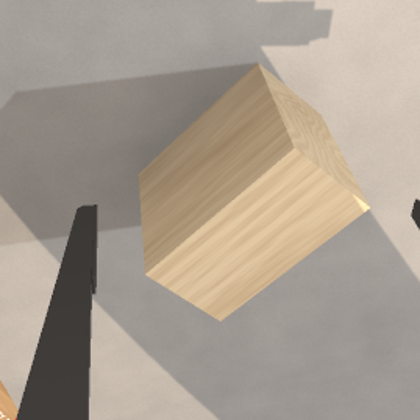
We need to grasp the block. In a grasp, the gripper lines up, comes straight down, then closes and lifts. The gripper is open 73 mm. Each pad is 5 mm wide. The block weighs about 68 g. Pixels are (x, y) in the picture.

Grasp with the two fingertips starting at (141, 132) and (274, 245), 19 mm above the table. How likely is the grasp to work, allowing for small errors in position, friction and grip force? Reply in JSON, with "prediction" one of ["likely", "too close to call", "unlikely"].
{"prediction": "likely"}
